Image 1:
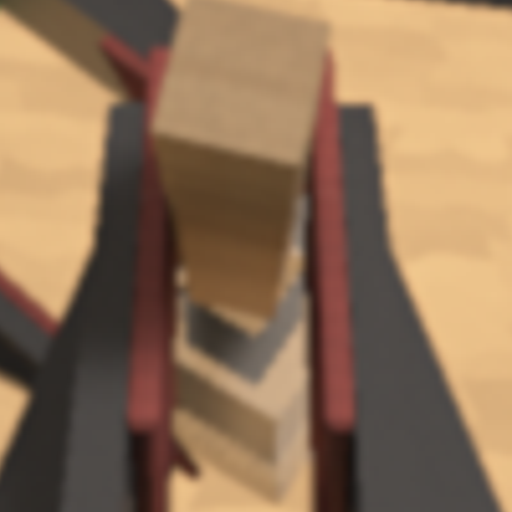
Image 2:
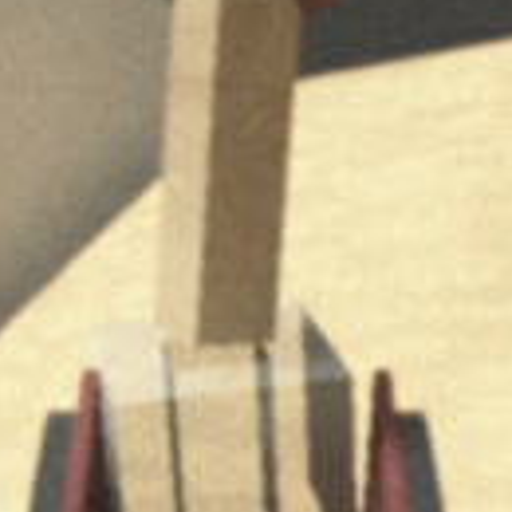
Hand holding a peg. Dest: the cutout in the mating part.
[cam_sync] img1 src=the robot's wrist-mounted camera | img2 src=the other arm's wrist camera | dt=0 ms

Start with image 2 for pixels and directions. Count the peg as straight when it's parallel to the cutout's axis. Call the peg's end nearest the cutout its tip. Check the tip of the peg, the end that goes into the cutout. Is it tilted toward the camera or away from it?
Toward the camera

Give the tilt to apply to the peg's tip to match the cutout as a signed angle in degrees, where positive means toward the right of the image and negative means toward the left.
+8°
